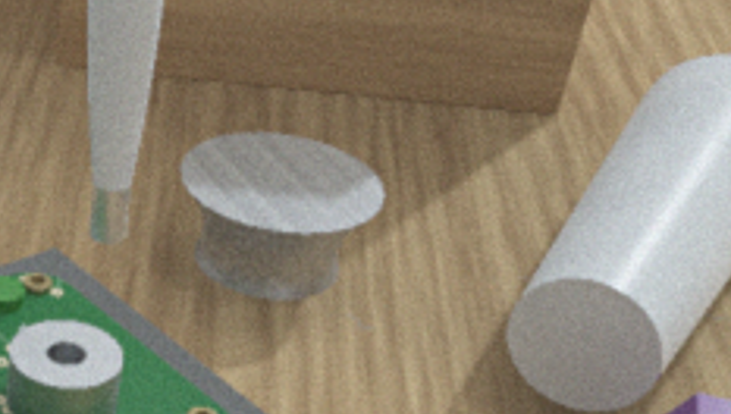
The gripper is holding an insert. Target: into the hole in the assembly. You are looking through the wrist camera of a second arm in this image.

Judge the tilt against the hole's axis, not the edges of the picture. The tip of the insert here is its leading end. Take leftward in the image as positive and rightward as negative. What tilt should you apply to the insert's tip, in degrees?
2°
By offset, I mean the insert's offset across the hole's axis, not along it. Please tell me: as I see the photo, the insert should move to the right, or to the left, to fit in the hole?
To the left
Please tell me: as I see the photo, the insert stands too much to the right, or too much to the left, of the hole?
Too much to the right
